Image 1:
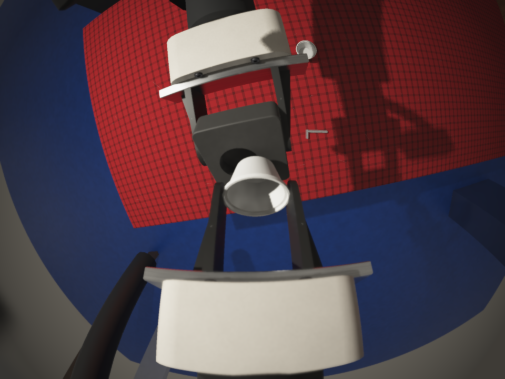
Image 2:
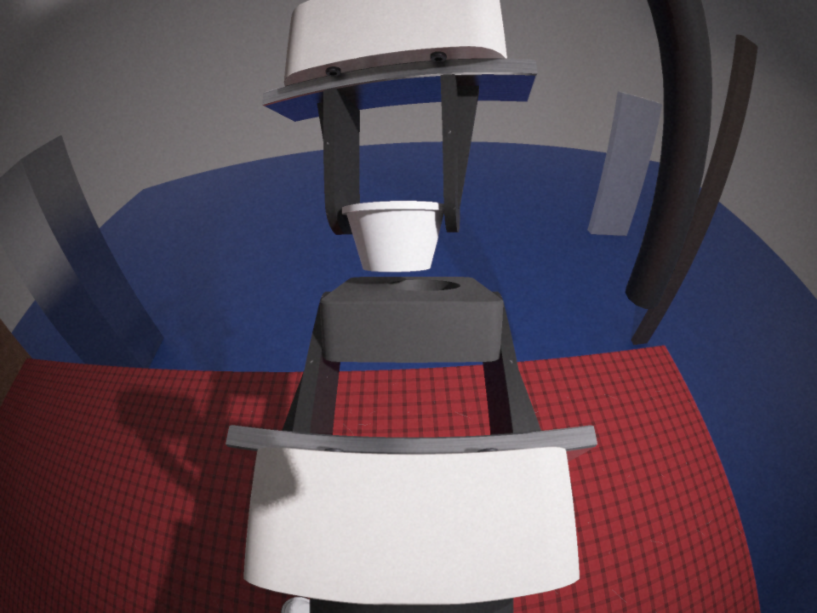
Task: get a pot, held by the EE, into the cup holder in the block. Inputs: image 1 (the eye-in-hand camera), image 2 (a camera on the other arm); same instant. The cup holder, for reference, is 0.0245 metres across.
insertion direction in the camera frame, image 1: [0.00, -0.79, 0.61]
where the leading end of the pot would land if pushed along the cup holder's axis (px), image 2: [396, 283]
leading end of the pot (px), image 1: [255, 170]
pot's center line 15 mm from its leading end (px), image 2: [395, 223]
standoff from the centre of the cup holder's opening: 5 mm
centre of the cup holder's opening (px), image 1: [239, 163]
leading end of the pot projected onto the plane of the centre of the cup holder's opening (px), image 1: [255, 163]
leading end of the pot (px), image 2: [396, 267]
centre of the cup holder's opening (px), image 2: [423, 284]
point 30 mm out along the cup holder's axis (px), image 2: [423, 193]
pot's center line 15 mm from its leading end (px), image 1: [255, 190]

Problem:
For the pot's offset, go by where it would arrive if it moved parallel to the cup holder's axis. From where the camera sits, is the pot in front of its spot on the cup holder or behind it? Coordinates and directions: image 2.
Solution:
behind

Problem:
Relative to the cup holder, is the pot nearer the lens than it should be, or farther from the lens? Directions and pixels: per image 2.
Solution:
Farther

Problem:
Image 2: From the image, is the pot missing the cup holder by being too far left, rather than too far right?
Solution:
Yes

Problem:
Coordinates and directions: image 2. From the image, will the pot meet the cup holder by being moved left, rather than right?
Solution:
No
